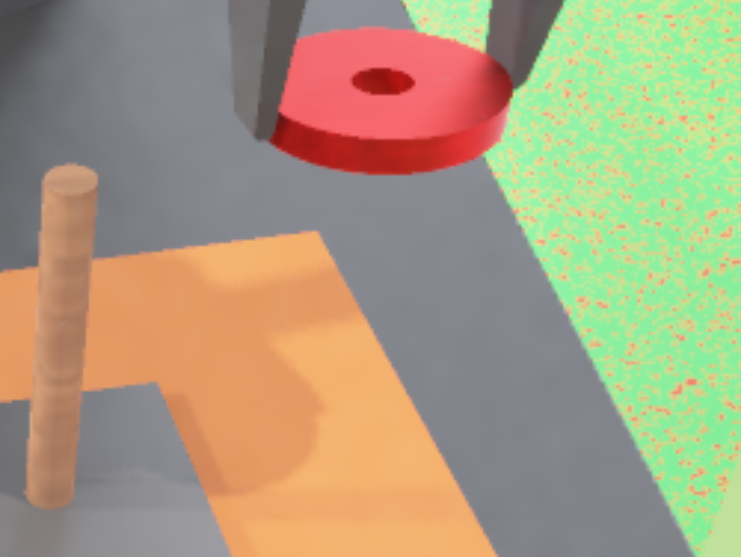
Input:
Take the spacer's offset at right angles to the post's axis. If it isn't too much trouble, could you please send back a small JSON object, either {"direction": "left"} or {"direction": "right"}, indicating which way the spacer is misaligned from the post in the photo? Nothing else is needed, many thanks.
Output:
{"direction": "right"}

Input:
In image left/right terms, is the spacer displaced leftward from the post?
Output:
No

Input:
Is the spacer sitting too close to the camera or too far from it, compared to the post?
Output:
Too far

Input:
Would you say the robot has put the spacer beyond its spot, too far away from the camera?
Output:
Yes

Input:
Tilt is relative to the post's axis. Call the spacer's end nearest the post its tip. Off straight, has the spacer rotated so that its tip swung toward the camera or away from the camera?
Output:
Toward the camera
